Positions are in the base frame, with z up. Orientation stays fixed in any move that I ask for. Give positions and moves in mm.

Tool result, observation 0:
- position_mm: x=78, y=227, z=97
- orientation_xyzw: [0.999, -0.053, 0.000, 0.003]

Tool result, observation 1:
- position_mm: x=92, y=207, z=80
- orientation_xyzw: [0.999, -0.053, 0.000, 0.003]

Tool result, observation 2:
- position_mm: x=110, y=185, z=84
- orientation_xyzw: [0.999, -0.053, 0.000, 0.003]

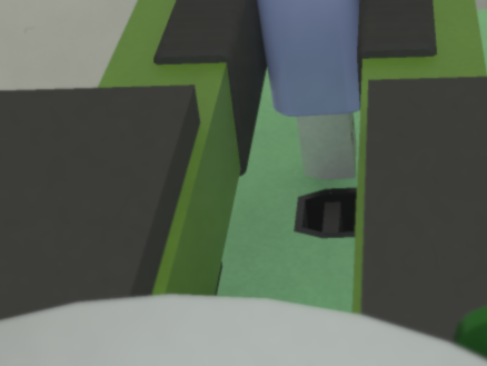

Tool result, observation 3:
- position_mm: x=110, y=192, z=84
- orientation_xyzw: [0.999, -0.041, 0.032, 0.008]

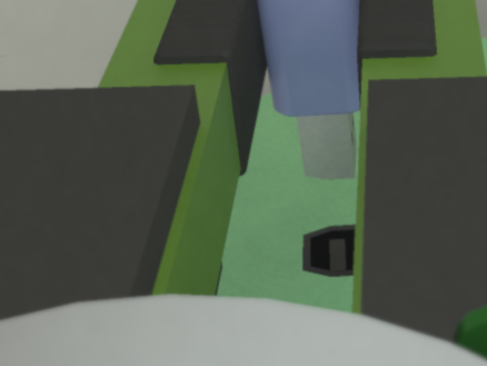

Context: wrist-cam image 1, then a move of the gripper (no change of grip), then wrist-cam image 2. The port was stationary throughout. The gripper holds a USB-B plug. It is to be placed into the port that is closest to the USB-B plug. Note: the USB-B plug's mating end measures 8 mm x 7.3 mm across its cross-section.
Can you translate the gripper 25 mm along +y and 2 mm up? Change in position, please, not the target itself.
x=0, y=25, z=2
